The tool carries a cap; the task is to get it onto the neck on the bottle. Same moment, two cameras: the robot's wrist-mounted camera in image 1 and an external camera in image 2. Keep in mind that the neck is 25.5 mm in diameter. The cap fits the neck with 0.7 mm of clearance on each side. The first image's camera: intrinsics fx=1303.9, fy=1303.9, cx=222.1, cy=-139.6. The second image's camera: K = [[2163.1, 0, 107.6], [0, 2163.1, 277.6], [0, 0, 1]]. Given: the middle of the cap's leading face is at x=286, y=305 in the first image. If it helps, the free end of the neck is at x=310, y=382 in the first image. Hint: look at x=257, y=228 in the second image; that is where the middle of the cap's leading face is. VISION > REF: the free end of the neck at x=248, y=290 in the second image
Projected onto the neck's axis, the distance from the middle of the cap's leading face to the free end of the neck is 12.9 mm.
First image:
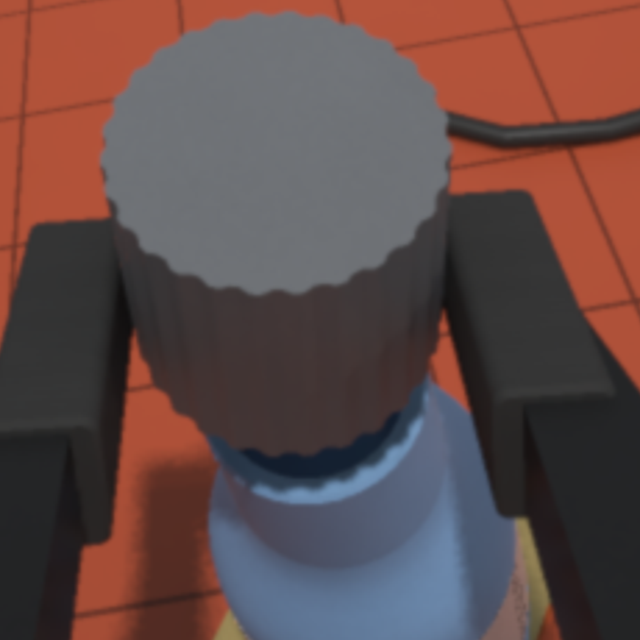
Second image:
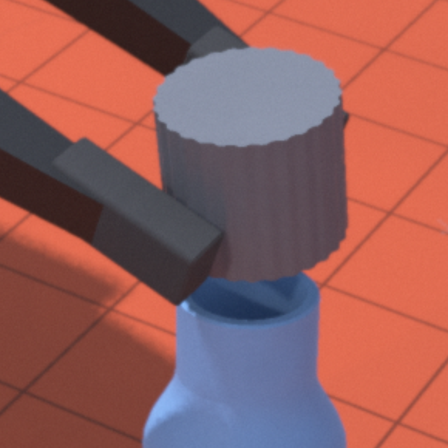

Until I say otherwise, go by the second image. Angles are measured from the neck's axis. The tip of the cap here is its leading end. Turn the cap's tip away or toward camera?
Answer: toward

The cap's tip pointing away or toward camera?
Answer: away

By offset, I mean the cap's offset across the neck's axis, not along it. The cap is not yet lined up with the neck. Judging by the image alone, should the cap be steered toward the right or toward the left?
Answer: Toward the left

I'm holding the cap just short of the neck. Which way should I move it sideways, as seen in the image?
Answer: Left.

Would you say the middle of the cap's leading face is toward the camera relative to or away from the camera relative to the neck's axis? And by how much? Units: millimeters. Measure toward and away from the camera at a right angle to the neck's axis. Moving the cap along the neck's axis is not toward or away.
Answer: 1 mm toward
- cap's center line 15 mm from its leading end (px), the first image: x=280, y=218
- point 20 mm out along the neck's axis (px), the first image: x=274, y=280
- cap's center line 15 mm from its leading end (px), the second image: x=251, y=156
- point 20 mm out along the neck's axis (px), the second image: x=250, y=189
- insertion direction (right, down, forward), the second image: [0.01, 0.87, 0.48]
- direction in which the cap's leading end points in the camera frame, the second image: [0.10, 0.81, 0.58]
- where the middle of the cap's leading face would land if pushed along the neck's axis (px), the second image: x=255, y=293
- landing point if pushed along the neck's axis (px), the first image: x=309, y=369
